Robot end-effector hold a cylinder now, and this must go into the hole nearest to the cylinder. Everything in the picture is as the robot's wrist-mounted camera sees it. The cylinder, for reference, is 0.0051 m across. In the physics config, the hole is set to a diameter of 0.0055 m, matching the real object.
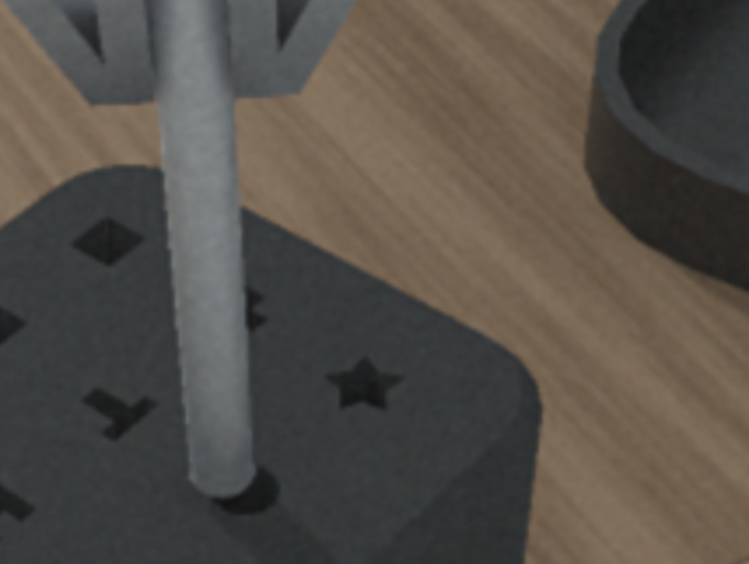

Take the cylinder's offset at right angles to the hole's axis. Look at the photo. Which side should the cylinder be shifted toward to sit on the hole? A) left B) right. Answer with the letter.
B
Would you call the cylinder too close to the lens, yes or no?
No
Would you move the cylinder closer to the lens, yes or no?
Yes
